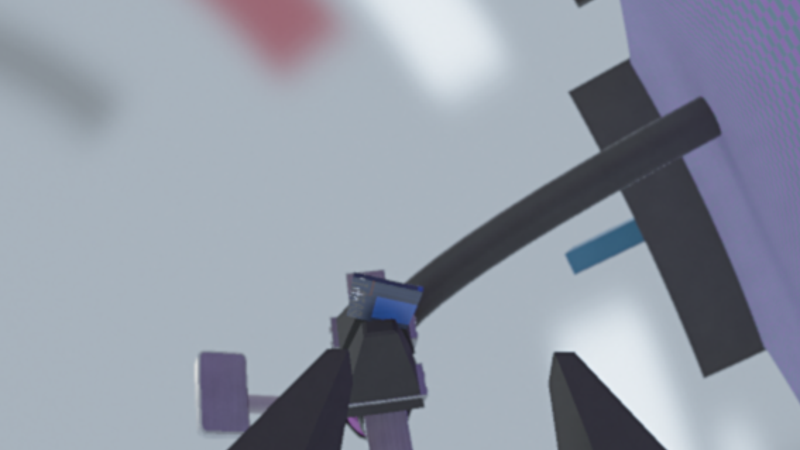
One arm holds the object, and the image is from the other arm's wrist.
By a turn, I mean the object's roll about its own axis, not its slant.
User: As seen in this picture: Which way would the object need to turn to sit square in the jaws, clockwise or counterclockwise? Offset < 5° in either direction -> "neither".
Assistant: Counterclockwise
